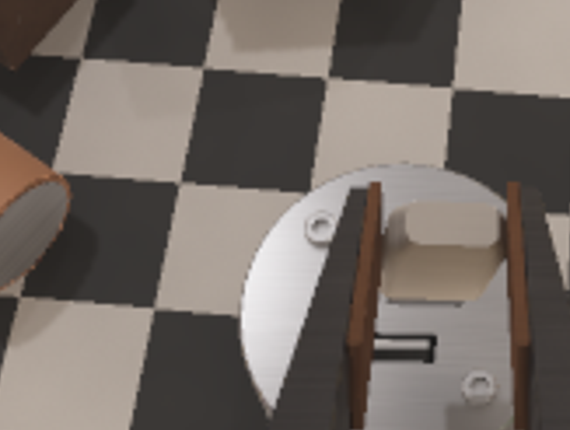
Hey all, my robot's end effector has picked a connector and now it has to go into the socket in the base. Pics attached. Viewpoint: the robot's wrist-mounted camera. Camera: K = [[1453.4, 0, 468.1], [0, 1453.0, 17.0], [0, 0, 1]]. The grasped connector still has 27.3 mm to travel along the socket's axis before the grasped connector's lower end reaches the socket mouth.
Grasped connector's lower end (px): x=424, y=291
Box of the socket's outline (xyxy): [362, 332, 436, 363]
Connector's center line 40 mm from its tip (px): x=451, y=227
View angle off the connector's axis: 13°
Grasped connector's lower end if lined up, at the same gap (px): x=392, y=294
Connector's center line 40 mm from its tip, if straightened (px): x=416, y=190
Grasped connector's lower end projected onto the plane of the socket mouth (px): x=428, y=345

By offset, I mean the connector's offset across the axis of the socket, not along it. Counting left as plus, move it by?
4.9 mm

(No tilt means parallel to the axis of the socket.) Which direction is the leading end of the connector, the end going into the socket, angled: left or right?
left

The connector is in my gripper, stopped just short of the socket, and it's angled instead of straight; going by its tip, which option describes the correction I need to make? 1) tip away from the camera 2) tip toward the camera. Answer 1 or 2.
2

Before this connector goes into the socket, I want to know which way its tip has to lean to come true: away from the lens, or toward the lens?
Toward the lens
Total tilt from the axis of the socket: 10°
